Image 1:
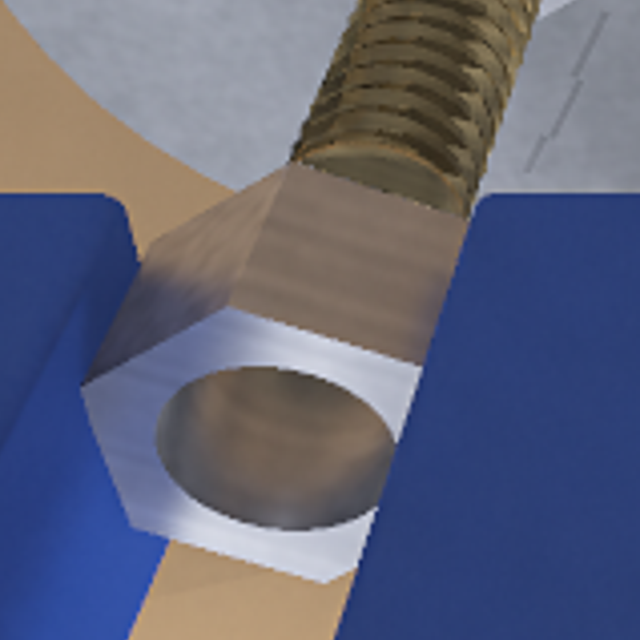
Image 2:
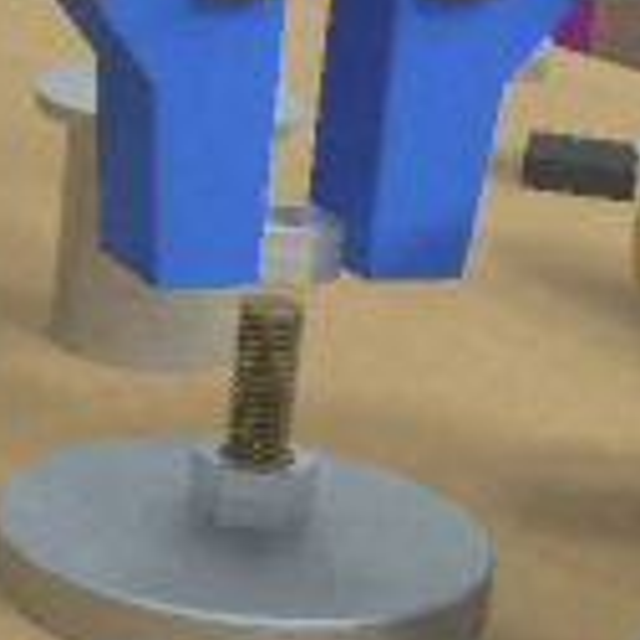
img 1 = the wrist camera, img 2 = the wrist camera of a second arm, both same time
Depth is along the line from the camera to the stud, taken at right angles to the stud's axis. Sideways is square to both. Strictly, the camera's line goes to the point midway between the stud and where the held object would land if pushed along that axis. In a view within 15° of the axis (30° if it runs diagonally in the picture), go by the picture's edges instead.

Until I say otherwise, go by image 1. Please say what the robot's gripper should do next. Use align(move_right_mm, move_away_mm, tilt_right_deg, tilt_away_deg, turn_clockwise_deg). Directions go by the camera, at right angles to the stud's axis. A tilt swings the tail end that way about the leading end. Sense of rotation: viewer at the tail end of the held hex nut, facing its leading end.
align(0.0, -0.1, 0, 0, 0)
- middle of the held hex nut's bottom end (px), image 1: (338, 292)
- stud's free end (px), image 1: (367, 219)
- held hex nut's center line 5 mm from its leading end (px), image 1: (278, 447)
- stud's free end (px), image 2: (272, 303)
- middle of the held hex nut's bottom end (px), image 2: (275, 273)
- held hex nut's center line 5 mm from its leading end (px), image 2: (281, 216)
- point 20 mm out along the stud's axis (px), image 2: (296, 72)
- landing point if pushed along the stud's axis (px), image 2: (272, 303)
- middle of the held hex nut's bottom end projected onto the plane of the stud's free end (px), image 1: (366, 220)
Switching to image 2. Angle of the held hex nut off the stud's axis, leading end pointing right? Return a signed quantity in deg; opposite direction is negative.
0
